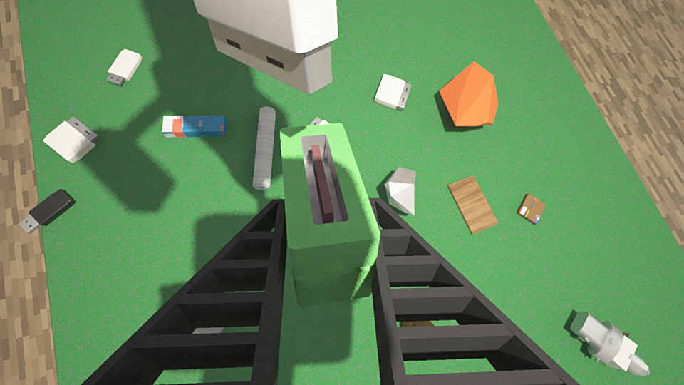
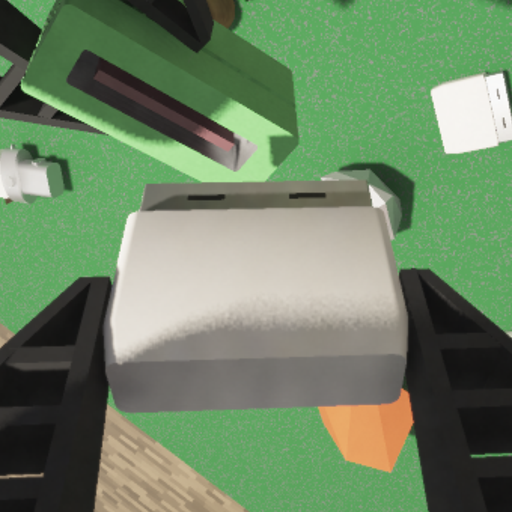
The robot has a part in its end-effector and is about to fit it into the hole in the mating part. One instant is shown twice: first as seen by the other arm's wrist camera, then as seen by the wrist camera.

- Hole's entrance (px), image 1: [321, 172]
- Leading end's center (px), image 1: [269, 65]
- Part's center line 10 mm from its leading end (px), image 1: [259, 15]
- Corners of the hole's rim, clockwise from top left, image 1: [300, 136], [326, 134], [349, 220], [313, 225]
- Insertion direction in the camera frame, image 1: [-0.01, 0.74, 0.68]
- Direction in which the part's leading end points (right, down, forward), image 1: [0.04, 0.68, 0.73]
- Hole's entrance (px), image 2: [167, 115]
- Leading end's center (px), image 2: [257, 198]
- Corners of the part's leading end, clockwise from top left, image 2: [144, 182], [367, 178], [364, 214], [150, 218]
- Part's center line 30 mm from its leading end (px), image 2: [258, 354]
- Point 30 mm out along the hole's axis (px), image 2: [151, 241]
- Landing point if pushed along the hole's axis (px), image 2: [255, 113]
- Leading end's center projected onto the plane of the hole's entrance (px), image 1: [281, 147]
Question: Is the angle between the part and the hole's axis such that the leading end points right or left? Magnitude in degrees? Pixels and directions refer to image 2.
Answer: Right, 1 degree
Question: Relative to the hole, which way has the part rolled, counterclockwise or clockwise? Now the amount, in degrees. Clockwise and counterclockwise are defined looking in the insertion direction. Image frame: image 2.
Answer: Counterclockwise, 37 degrees
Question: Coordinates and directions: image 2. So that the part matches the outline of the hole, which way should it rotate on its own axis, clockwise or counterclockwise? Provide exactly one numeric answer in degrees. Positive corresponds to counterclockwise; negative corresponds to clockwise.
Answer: -37
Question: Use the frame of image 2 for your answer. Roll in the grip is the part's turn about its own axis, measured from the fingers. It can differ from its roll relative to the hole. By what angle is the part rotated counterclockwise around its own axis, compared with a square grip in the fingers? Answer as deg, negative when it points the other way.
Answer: +1
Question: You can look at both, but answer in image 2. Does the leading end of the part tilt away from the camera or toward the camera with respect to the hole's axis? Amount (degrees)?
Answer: Away, 5 degrees
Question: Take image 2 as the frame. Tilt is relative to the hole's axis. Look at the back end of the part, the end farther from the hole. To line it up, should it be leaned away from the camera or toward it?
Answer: Away
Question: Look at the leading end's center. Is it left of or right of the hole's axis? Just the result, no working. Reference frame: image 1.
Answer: Left
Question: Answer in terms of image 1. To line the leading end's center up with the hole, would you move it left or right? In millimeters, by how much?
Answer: Right, 9.5 mm
